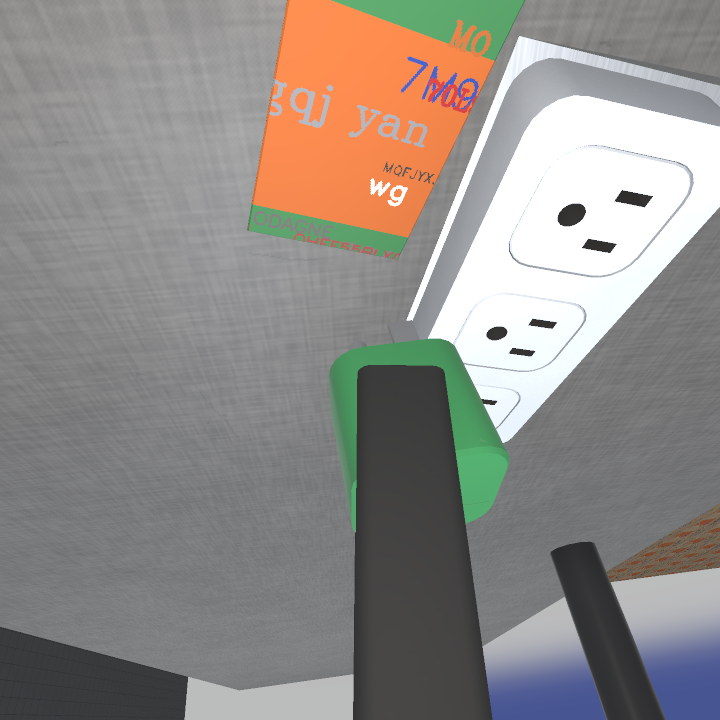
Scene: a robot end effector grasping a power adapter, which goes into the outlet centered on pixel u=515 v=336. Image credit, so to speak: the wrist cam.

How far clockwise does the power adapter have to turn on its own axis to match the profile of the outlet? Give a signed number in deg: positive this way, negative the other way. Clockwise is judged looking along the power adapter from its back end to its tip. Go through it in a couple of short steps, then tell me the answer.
Across its tip, its midline runs from [348, 347] to [408, 340]
Matched to the outlet, that would run from [348, 343] to [408, 344]
So it's rolled about 10° anticlockwise
Final answer: 10
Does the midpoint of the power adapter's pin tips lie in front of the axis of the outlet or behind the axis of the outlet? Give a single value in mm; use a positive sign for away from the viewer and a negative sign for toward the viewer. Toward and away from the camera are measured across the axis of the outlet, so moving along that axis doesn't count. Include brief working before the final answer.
Tip at [378, 343], outlet at [515, 336]
Gap along the axis ≈ 10.3 mm
Pushed straight in, it lands at [378, 315]
Its miss has a component of 42.8 px toward the viewer
Scale that way ≈ 2.38 px/mm
Offset = 42.8 / 2.38 = 18.0 mm
Final answer: -18.0
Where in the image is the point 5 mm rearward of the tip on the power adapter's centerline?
[383, 356]
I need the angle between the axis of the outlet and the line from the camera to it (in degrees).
50 deg
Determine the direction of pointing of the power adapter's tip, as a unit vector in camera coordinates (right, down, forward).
[-0.18, -0.69, 0.70]
